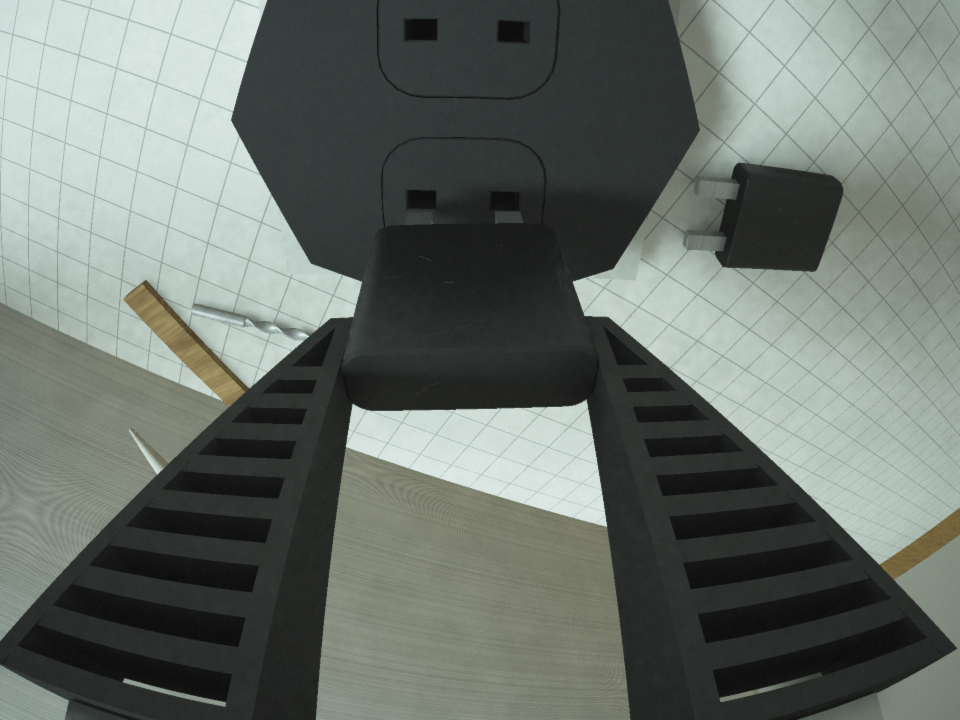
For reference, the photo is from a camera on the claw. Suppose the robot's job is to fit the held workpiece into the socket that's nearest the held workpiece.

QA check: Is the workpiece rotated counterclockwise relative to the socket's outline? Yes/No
Yes
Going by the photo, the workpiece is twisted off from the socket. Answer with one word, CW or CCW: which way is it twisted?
CCW
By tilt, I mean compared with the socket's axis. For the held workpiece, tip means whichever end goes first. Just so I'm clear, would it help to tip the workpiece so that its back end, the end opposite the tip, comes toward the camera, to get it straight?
Yes
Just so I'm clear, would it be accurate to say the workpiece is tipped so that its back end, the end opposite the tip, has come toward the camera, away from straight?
No
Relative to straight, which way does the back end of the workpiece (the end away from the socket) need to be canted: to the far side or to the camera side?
Camera side
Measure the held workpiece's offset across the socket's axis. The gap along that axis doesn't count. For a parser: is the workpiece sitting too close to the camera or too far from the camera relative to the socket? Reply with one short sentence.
It is too far from the camera.
